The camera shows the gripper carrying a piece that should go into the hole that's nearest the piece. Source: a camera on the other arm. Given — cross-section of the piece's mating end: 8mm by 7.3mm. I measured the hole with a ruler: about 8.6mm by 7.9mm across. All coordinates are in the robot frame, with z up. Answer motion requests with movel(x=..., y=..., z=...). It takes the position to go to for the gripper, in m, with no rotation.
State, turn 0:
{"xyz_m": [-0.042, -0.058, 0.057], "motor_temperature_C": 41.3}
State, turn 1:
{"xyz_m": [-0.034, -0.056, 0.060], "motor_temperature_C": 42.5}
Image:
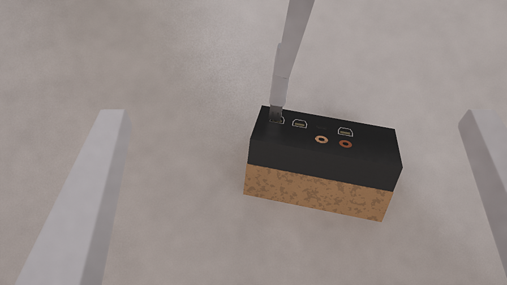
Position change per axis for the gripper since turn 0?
[0.008, 0.002, 0.003]
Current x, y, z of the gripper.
[-0.034, -0.056, 0.060]
